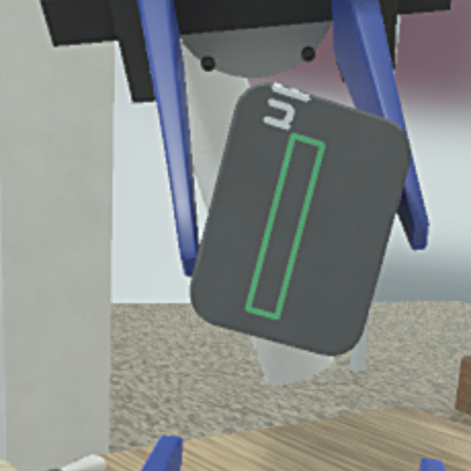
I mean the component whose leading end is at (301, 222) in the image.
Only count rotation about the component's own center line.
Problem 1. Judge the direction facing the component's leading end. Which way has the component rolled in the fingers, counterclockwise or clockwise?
clockwise

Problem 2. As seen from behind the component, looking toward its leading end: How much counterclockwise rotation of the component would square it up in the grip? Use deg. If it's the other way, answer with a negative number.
-23

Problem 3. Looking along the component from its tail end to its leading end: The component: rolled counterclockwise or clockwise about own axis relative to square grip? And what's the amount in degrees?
23° counterclockwise
